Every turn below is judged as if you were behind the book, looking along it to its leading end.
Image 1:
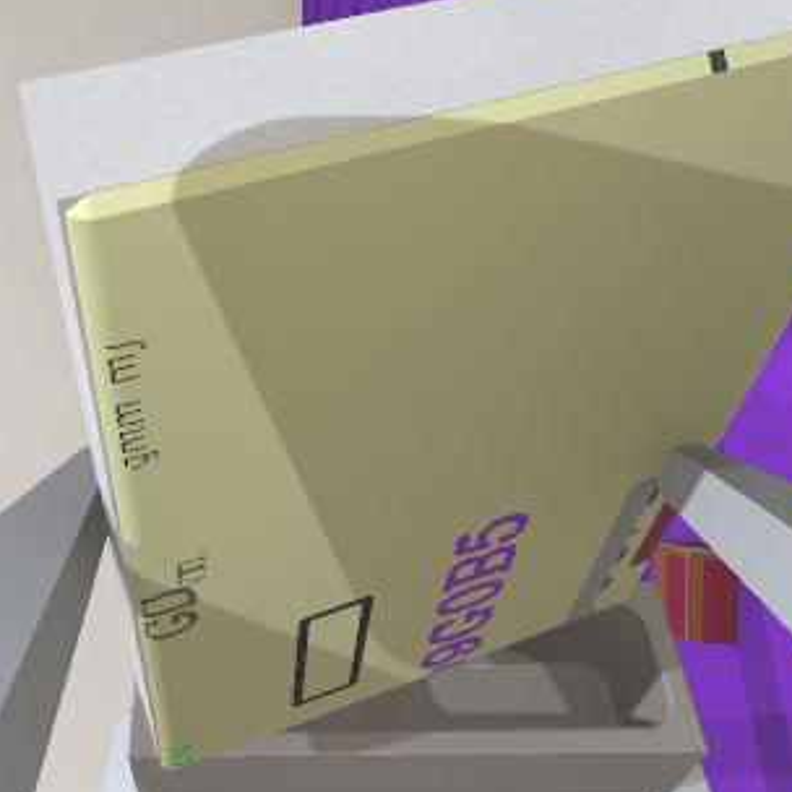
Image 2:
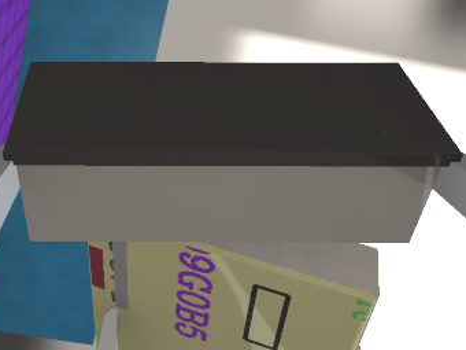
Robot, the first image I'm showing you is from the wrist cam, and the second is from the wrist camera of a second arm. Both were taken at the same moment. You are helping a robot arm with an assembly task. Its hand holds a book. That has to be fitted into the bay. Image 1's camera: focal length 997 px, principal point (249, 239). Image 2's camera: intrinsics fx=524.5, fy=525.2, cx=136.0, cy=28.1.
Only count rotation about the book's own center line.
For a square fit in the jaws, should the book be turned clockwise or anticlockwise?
Clockwise
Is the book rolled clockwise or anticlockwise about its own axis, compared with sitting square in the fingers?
Anticlockwise
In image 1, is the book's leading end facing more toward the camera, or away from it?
Away
